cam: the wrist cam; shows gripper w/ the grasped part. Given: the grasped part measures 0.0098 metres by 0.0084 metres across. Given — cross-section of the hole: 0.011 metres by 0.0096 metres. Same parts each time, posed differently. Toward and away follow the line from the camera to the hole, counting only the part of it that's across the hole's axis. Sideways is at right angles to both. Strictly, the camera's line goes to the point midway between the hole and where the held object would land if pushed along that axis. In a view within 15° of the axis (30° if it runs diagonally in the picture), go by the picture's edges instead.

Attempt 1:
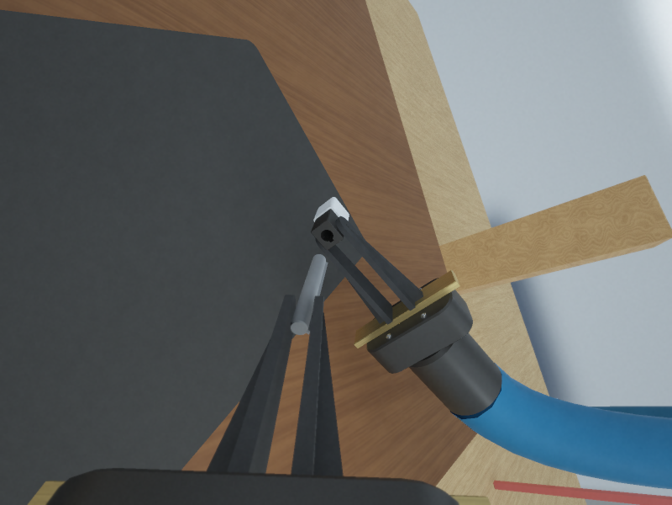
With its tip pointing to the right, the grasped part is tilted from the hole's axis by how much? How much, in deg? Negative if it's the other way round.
0.5
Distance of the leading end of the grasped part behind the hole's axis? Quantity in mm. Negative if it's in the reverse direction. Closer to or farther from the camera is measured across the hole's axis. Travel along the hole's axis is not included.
-4
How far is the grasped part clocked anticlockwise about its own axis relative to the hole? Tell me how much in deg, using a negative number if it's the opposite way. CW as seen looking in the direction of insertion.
23.4
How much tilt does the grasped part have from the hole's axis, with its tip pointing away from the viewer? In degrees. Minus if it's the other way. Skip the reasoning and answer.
0.4

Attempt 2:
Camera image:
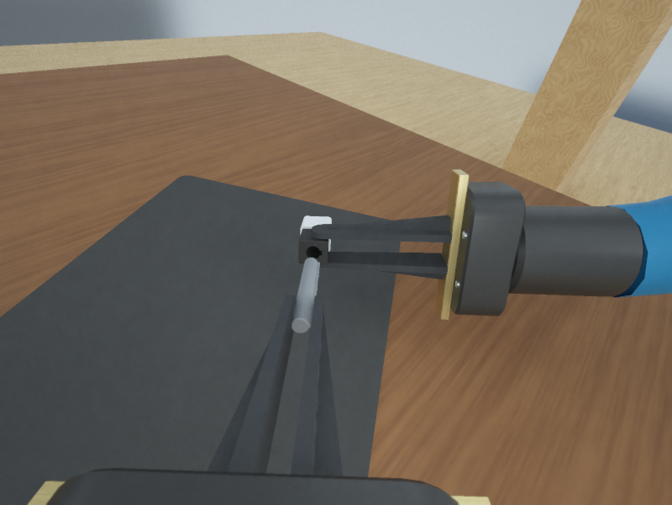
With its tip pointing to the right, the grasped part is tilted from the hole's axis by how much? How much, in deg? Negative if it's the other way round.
0.0
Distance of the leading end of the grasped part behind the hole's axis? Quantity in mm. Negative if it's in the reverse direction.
0
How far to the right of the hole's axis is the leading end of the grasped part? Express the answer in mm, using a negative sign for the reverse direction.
0
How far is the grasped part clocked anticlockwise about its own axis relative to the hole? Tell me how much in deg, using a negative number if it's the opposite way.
0.0
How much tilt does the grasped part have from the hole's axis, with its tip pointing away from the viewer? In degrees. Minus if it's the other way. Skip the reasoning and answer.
0.0

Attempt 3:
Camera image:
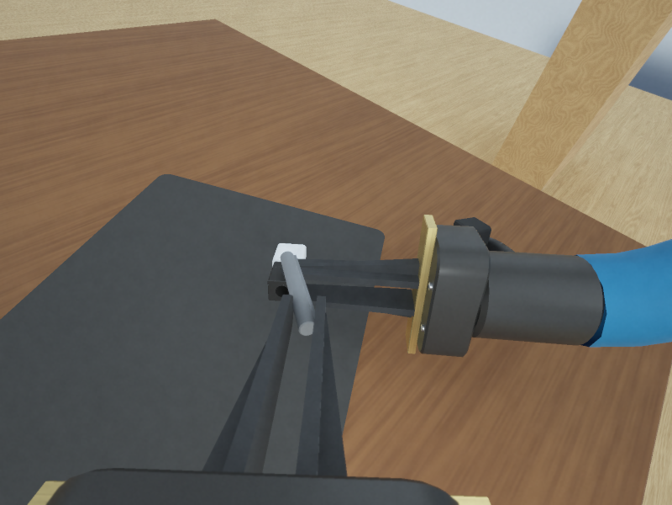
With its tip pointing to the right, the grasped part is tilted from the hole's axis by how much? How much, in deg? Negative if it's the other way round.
-16.0
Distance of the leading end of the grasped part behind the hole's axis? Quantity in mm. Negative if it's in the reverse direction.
-32
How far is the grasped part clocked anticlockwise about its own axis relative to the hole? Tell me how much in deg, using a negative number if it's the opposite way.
1.5

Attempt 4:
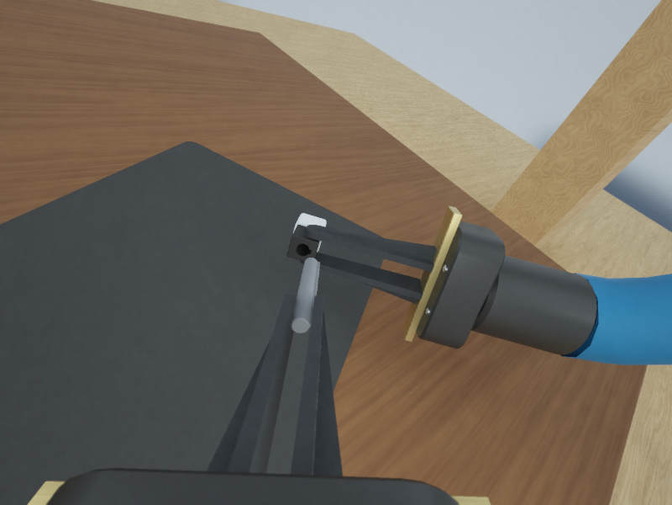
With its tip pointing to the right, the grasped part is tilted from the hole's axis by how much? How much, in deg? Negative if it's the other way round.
-2.4
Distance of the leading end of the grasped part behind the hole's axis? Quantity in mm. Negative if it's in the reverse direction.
-4
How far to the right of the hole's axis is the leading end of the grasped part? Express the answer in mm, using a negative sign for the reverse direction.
8
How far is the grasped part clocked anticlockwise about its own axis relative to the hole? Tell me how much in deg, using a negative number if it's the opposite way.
18.5

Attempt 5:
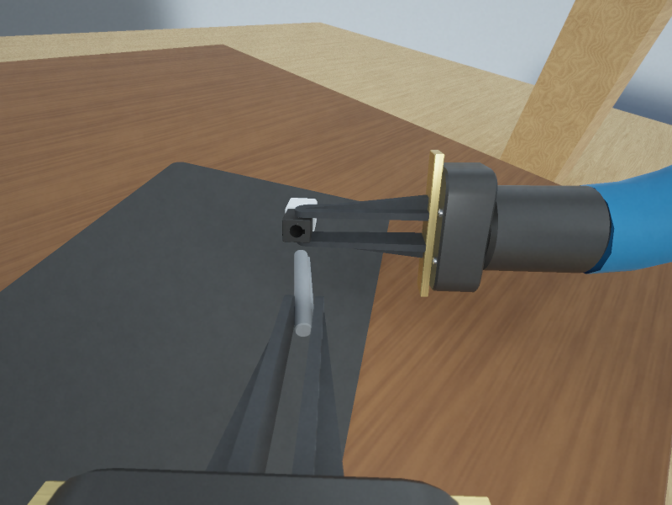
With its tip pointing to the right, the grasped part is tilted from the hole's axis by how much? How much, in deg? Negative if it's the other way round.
-8.4
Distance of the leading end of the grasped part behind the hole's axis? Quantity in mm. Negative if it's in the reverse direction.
2
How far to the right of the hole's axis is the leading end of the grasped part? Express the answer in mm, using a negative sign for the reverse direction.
7
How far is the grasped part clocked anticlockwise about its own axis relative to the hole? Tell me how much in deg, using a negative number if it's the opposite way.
-23.5
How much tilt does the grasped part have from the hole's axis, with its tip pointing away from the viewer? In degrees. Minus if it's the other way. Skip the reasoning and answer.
-3.9

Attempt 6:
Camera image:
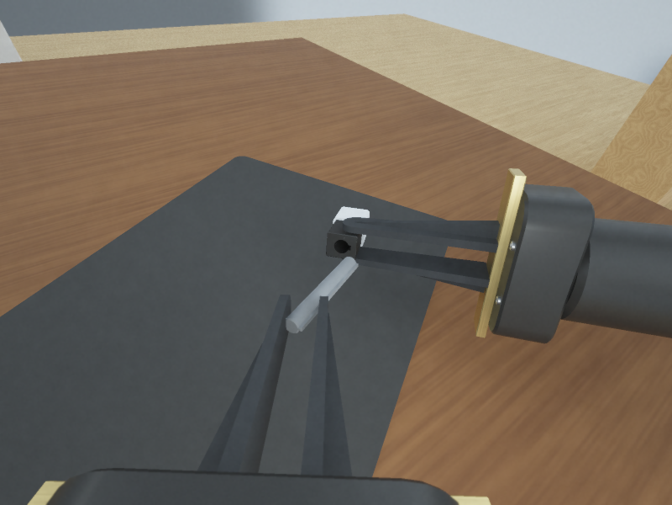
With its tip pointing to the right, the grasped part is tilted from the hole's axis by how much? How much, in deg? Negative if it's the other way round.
12.5
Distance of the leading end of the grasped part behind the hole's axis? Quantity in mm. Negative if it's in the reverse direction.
2
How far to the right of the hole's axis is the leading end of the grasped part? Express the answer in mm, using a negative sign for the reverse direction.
9
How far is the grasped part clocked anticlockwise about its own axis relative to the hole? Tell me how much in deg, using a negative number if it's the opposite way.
1.7
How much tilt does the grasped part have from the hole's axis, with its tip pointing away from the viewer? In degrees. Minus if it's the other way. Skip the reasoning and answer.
-7.2

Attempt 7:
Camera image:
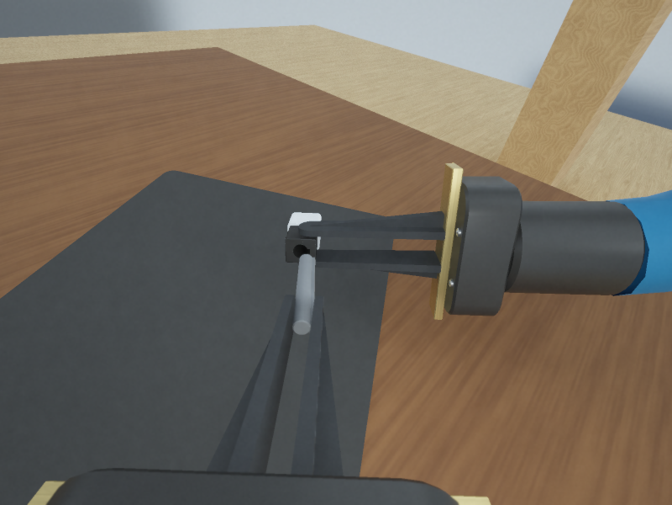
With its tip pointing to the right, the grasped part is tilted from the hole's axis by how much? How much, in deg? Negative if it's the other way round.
-3.0
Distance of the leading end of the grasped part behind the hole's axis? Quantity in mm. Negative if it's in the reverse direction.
2
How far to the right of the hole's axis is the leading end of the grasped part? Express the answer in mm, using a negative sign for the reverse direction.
5
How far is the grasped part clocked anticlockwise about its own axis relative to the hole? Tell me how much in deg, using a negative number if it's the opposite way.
11.1
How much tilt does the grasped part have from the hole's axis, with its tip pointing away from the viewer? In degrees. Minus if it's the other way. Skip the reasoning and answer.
-1.8

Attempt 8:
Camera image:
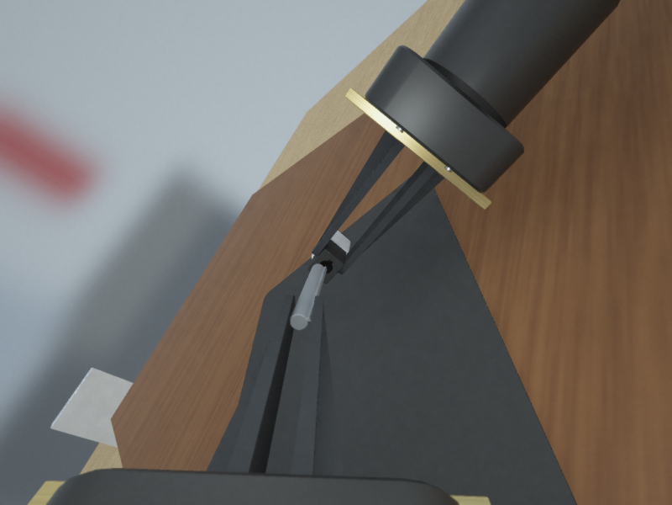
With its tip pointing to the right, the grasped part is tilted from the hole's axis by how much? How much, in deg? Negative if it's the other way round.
-0.5
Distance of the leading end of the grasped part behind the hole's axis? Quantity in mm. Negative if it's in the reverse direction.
-1
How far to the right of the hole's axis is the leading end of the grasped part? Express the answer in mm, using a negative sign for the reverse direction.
-4
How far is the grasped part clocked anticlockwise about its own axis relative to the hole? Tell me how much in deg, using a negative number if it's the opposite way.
-33.2
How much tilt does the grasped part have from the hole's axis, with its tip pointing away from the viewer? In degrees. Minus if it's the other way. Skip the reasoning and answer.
1.4
